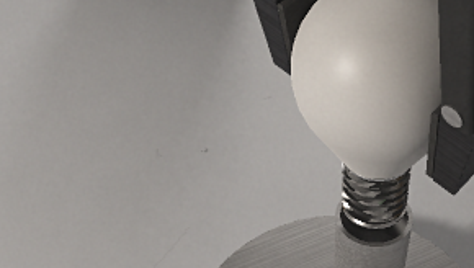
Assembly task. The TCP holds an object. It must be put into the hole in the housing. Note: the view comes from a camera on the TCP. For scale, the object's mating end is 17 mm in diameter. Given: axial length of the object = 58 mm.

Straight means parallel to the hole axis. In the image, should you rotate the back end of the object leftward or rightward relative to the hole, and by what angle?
Rightward, 2°
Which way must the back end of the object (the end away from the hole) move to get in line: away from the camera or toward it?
Toward it
